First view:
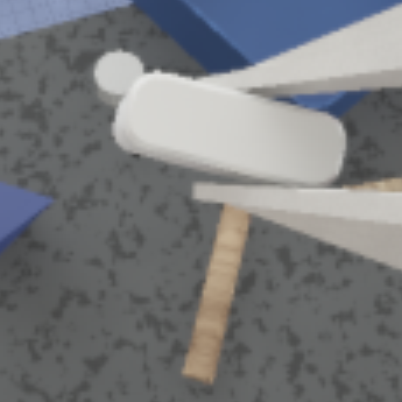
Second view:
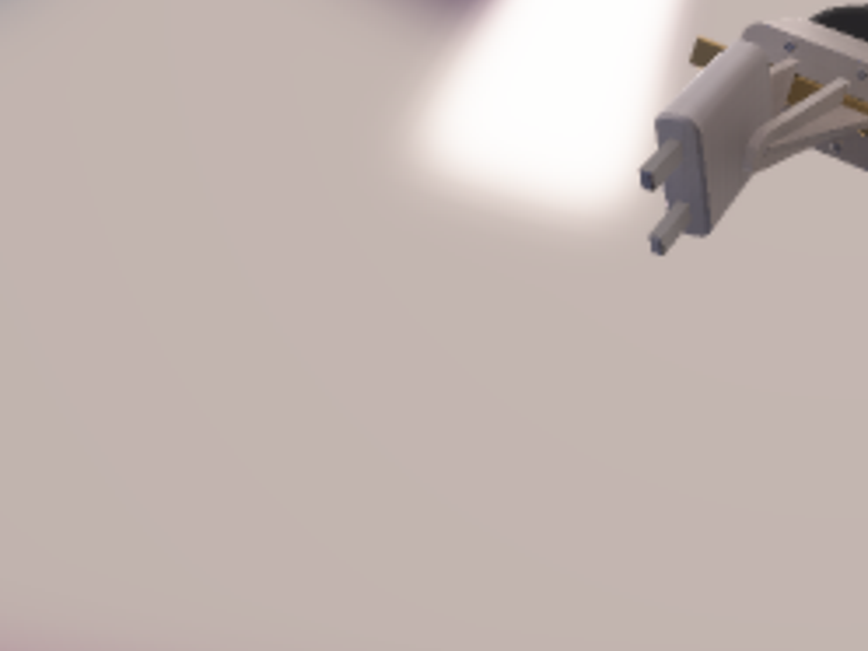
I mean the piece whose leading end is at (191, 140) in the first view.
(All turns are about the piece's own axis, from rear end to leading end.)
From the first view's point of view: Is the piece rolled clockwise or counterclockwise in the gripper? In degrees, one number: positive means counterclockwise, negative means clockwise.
-12.3
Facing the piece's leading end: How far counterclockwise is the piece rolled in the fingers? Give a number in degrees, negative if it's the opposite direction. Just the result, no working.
+12.3
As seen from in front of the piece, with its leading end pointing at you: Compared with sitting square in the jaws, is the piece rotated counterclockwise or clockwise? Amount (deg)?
counterclockwise, 12.3°
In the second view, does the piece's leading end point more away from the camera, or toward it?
toward
